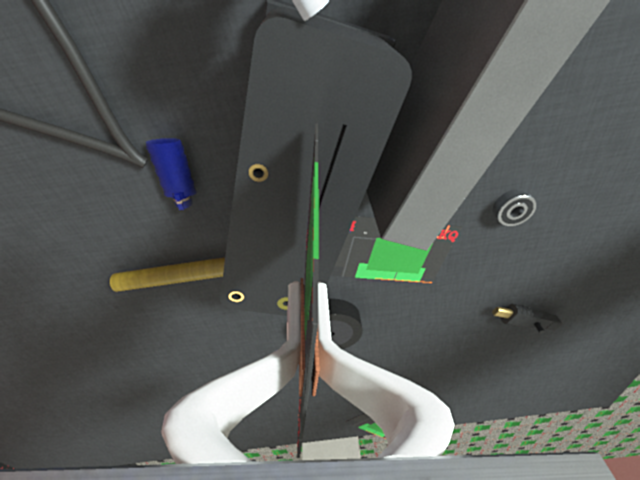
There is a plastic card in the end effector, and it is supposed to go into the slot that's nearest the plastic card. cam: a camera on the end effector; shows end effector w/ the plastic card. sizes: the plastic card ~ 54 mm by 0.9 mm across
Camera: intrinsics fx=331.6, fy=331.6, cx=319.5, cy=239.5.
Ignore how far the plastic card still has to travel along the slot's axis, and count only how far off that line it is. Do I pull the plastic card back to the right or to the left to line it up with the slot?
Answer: right
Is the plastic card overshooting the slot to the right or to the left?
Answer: left
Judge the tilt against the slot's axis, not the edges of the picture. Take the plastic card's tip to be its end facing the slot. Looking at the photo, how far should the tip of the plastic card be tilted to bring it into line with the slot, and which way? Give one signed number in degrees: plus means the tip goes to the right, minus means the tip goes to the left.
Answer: -3°
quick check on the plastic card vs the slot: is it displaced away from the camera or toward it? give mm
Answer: toward the camera, 2.3 mm
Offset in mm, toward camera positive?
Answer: 2.3 mm
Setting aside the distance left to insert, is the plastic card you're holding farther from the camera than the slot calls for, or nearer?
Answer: Nearer
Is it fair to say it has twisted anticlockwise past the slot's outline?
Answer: Yes
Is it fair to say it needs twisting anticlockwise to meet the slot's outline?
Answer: No
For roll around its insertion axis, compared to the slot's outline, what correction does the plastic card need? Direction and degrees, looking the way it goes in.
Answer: Clockwise 10°
